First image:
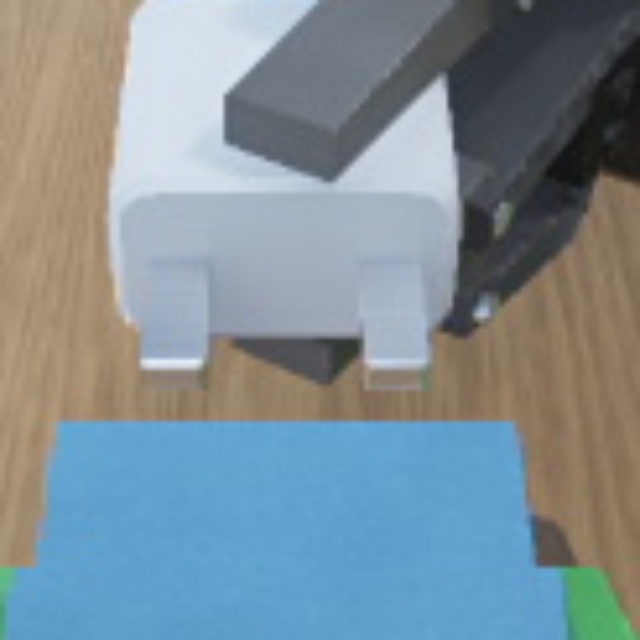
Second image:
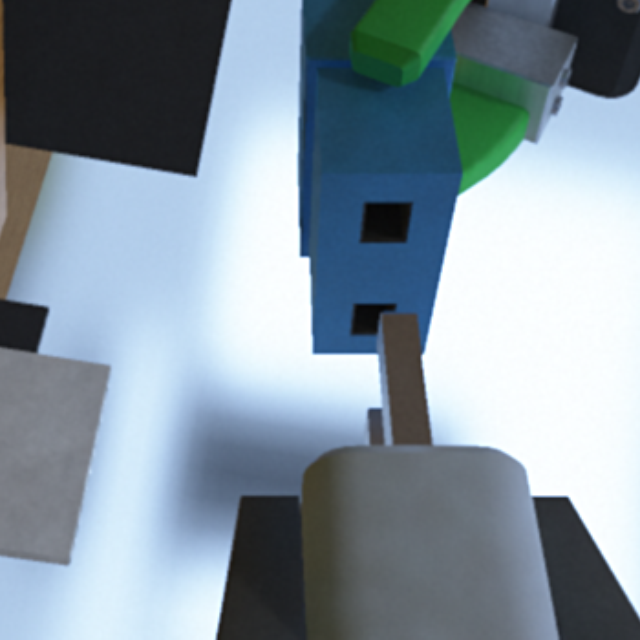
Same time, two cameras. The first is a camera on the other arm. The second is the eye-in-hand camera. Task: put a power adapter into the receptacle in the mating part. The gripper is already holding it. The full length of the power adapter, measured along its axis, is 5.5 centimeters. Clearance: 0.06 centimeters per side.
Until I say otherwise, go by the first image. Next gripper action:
It's lined up and straight, so guide it straight in.

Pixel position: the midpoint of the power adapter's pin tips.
[284, 377]

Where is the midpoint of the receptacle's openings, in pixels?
[284, 484]

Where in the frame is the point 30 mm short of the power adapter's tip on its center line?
[284, 193]

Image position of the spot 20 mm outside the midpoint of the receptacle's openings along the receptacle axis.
[284, 339]

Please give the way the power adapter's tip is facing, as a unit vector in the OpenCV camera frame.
[0.00, 0.72, -0.70]

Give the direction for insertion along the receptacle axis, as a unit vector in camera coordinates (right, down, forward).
[0.00, 0.72, -0.70]

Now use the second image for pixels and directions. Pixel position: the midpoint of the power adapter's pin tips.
[388, 374]

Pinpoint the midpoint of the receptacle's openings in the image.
[378, 274]

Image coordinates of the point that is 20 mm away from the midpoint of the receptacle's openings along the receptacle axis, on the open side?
[392, 418]

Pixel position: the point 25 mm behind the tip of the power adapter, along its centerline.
[408, 597]

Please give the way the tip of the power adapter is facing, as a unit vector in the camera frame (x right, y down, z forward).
[0.00, -0.71, 0.71]

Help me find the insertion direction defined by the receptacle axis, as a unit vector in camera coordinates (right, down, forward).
[0.00, -0.71, 0.71]

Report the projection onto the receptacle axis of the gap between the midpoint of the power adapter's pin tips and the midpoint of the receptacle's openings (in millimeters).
14.3 mm

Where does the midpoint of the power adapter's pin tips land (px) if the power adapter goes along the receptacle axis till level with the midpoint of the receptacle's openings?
[378, 274]

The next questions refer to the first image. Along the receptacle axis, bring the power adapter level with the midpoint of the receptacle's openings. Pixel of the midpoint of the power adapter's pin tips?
[284, 484]

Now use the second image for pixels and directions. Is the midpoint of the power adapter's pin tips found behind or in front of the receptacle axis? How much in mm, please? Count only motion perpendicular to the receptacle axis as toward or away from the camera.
0.0 mm
